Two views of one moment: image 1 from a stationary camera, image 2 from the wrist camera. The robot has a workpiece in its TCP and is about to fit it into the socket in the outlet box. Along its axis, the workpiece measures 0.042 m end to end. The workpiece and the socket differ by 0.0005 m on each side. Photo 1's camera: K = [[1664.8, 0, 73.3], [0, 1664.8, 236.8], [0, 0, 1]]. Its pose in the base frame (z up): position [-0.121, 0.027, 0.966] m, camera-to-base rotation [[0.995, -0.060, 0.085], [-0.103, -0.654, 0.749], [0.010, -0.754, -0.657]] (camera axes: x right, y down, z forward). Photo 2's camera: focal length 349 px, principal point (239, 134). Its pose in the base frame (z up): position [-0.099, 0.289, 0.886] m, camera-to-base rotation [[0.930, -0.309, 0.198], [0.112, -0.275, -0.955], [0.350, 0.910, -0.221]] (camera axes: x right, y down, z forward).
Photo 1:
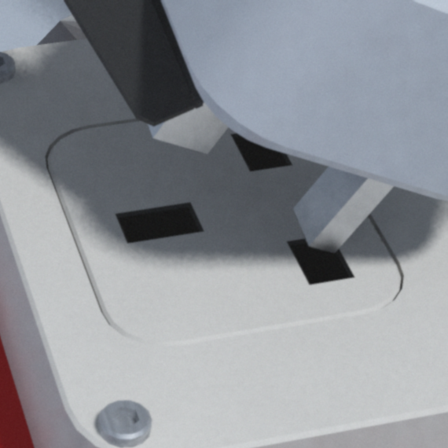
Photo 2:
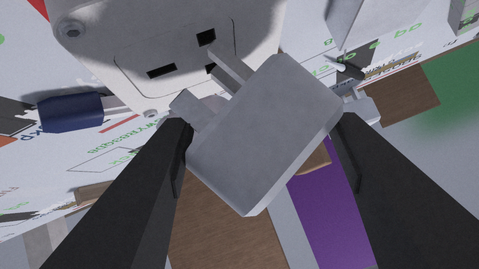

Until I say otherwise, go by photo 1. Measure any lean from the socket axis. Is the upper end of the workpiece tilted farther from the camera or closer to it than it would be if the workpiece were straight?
farther

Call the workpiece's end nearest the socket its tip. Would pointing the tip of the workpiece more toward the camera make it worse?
Yes

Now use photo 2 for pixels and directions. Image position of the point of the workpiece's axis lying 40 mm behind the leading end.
(286, 162)

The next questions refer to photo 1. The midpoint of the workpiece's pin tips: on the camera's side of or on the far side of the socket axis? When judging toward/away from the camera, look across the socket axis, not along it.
Far side

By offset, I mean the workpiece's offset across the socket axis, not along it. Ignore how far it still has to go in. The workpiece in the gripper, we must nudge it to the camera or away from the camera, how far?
To the camera, 2.2 mm.

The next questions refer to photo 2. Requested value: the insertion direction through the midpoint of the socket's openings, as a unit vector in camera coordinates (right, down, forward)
[-0.35, -0.91, 0.22]

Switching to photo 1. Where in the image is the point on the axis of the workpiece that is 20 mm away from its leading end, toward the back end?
(318, 32)

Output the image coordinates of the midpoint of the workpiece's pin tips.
(223, 152)

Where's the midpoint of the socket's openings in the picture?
(217, 213)

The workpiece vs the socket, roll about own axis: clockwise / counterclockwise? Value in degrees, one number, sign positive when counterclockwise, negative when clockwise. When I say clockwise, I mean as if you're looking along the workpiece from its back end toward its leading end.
0

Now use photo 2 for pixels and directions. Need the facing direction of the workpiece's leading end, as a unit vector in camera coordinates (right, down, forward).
[-0.75, -0.65, 0.06]

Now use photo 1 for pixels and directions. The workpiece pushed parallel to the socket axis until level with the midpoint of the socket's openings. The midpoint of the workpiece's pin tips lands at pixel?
(219, 202)

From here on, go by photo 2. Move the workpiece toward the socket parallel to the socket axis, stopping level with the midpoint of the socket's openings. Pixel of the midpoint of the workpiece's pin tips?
(185, 59)

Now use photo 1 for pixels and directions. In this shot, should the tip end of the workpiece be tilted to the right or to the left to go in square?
It should be tilted to the right.

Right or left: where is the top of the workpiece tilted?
right

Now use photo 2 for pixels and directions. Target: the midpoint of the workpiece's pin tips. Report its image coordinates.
(192, 80)

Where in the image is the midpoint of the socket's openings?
(183, 63)

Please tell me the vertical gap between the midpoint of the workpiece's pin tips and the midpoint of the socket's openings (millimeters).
7.9 mm

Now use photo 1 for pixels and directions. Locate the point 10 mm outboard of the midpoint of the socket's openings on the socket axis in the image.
(222, 150)

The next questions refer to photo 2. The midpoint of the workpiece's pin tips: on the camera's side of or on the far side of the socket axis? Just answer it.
Camera's side
